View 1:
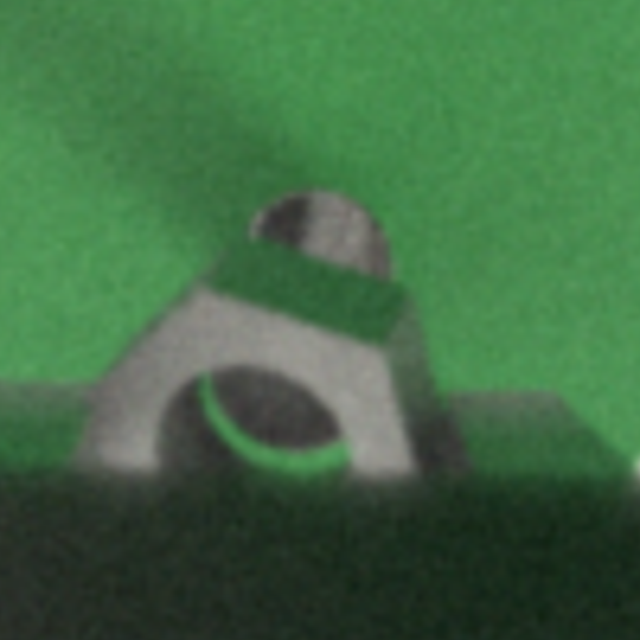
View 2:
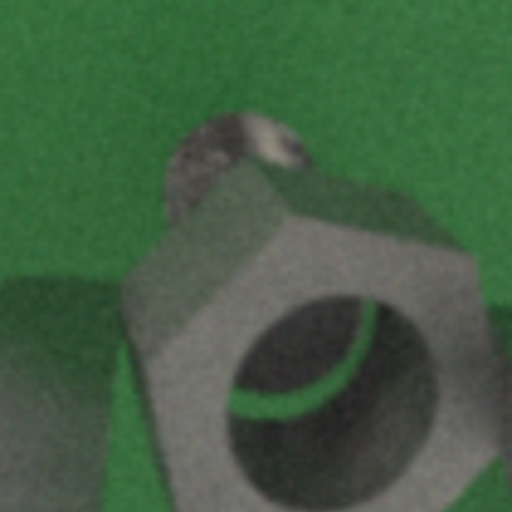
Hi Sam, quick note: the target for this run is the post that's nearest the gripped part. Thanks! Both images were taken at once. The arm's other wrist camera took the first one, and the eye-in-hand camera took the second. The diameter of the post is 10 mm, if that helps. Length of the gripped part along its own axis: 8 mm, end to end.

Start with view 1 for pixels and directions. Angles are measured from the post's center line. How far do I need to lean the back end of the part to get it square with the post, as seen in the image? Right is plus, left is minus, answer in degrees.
9°
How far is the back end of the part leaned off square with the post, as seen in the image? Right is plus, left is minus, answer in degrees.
-9°
